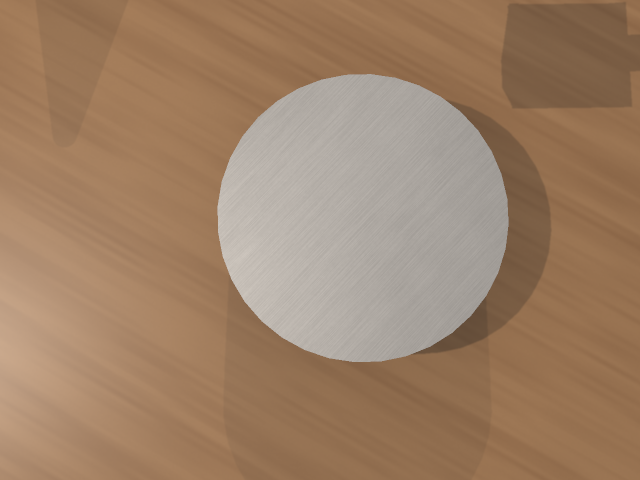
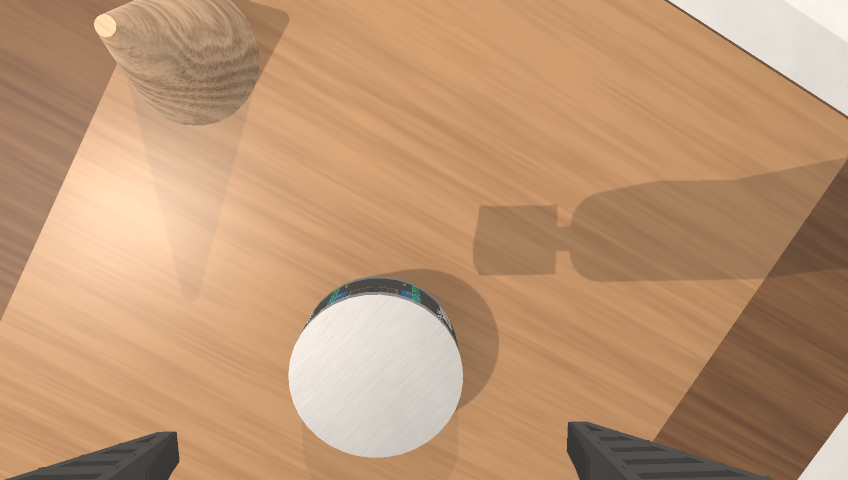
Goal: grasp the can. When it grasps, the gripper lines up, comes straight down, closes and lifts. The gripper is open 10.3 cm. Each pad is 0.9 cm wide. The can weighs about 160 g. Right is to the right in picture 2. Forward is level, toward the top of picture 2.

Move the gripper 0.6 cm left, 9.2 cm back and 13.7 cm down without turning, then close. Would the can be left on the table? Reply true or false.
true

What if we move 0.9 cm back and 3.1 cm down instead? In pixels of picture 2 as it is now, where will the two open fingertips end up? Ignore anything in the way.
(219, 419) and (538, 411)

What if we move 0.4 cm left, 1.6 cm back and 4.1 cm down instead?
(219, 422) and (520, 414)
